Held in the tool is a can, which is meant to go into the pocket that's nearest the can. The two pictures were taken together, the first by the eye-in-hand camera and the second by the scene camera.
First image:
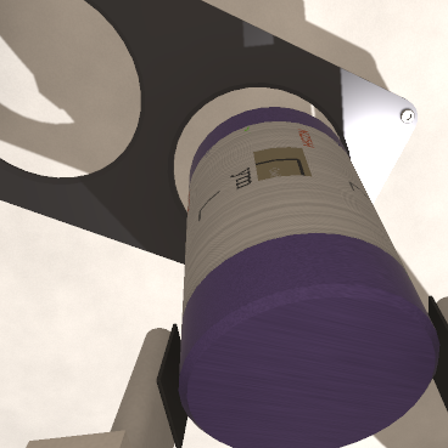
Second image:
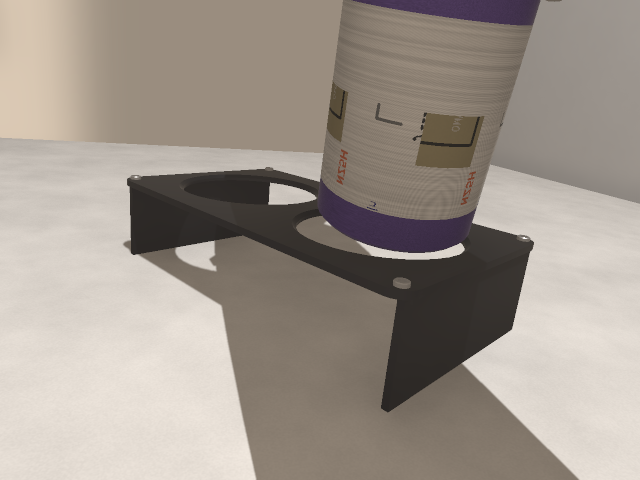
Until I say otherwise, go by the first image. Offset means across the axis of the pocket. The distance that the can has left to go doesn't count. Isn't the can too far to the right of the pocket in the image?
Yes
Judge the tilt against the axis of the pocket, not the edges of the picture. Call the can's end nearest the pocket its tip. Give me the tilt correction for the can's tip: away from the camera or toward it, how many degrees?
Away from the camera, 10.8°
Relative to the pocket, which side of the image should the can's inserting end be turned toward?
Right
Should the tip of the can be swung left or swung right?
It should be swung right.
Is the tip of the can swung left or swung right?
It's swung left.
